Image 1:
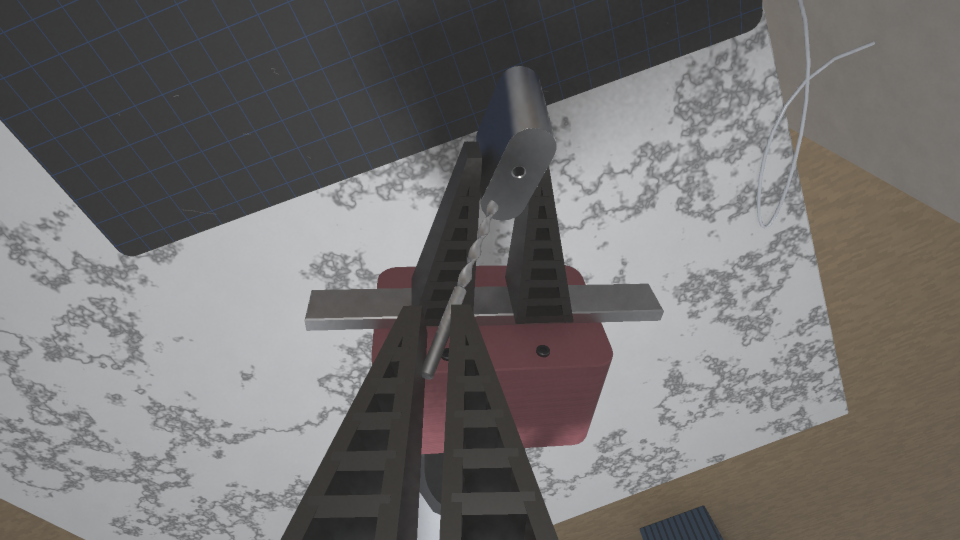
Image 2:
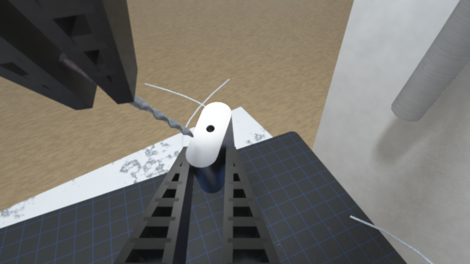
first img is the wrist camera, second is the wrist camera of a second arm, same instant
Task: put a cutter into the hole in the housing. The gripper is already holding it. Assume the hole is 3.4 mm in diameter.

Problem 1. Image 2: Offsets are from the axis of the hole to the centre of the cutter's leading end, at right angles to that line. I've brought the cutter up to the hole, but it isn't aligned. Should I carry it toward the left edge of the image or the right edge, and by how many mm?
The right edge, 8 mm
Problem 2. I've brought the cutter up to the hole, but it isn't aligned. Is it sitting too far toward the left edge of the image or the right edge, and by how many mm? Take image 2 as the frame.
The left edge, 8 mm
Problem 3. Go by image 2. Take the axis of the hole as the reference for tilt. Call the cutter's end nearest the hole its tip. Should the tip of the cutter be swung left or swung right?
It should be swung left.
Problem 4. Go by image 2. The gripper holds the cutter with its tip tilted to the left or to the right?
The tip is tilted to the right.
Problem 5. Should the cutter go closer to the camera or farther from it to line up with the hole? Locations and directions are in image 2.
Farther
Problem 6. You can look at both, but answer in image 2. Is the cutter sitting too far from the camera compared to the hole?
No
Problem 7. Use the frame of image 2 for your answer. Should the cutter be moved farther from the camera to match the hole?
Yes
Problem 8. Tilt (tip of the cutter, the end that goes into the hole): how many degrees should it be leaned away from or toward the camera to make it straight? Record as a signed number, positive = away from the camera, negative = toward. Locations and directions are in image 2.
-3°
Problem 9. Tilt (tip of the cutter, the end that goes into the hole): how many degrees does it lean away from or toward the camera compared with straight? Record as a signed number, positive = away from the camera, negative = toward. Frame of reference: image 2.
3°
